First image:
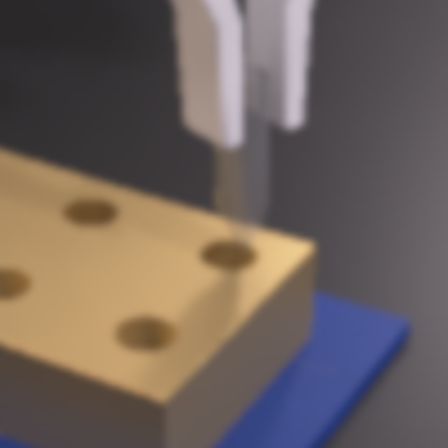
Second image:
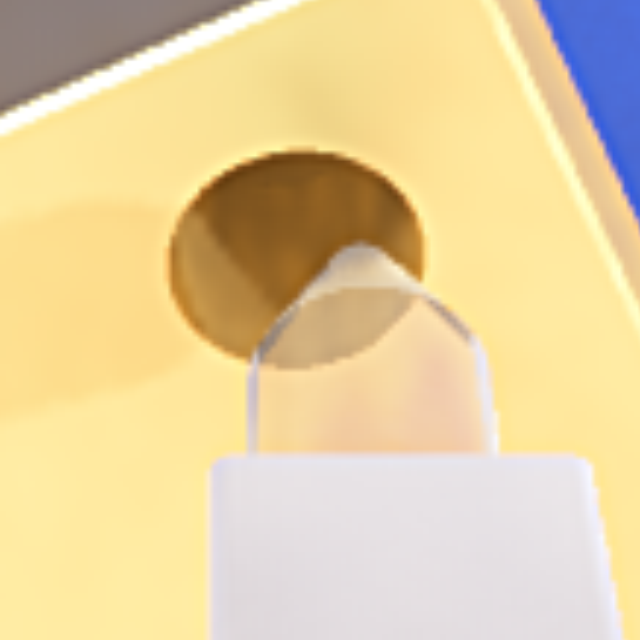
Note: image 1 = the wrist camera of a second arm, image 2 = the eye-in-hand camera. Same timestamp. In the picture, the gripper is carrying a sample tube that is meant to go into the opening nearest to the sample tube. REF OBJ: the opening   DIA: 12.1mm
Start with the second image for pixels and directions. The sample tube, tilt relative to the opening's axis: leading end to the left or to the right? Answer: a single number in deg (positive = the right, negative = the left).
3
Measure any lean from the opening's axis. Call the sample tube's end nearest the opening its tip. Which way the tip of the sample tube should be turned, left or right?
It should be turned to the left.
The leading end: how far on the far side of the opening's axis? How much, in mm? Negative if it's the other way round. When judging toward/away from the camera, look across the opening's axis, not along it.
-1
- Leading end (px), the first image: (243, 245)
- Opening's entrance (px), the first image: (229, 255)
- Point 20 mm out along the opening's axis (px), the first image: (231, 167)
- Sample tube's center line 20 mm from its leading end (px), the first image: (242, 155)
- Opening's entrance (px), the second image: (296, 262)
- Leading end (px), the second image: (360, 268)
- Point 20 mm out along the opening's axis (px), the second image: (331, 528)
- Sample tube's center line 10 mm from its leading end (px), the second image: (369, 397)
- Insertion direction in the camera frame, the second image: [-0.05, -0.59, 0.81]
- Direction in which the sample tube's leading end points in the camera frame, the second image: [0.00, -0.59, 0.81]
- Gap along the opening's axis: 3 mm
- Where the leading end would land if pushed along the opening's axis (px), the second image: (354, 232)
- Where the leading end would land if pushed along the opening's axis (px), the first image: (243, 258)
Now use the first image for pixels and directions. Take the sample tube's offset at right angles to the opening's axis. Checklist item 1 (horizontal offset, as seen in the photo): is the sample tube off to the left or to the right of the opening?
Right
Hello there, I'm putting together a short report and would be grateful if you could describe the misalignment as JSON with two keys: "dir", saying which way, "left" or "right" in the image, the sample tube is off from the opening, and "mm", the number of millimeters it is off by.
{"dir": "right", "mm": 3}
